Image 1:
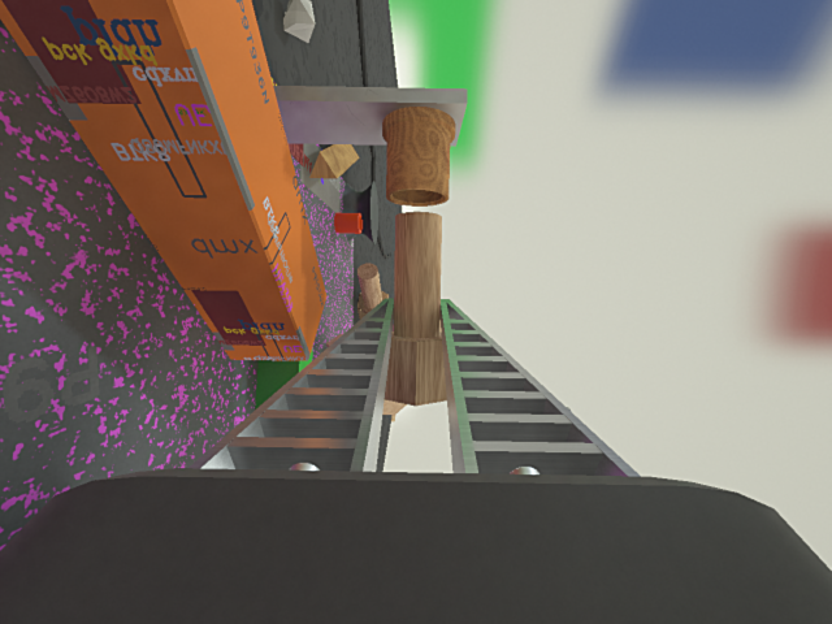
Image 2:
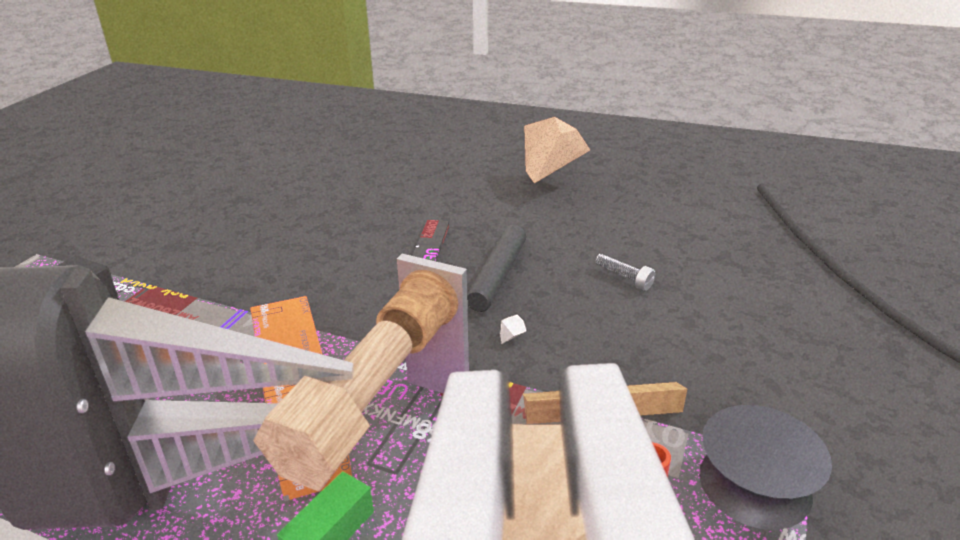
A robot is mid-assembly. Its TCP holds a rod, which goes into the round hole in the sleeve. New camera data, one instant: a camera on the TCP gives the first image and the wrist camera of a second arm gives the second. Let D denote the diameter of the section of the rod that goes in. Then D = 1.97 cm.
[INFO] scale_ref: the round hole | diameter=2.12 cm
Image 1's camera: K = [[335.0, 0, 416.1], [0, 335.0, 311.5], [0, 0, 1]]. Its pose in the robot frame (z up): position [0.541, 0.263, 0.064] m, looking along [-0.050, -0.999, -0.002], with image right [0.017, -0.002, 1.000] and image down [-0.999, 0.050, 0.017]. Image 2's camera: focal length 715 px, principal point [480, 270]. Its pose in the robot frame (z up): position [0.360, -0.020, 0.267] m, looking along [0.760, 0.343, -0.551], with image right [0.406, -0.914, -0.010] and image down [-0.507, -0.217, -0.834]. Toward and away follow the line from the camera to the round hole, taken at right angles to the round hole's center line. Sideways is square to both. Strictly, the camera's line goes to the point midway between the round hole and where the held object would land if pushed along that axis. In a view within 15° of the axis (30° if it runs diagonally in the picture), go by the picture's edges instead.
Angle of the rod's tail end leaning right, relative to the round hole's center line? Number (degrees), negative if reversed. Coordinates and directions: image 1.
0.0
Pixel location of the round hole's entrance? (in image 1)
[417, 198]
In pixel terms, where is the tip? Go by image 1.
[418, 217]
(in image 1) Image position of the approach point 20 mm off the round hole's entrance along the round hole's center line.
[416, 246]
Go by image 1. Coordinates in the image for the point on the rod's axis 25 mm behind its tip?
[417, 276]
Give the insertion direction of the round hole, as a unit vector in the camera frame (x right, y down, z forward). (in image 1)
[0.02, -1.00, -0.05]
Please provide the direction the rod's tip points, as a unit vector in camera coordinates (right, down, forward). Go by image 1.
[0.02, -1.00, -0.05]
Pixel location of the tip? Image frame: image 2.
[392, 339]
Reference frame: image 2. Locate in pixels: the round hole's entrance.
[401, 330]
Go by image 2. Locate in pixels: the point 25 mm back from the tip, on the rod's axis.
[363, 373]
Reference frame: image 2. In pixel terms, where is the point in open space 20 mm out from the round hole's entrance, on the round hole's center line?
[379, 356]
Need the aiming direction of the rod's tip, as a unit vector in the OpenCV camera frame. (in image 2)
[0.41, -0.51, 0.76]
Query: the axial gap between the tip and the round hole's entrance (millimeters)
8
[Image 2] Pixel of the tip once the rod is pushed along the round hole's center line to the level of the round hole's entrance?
[401, 329]
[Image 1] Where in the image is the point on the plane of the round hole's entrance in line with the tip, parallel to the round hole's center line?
[419, 198]
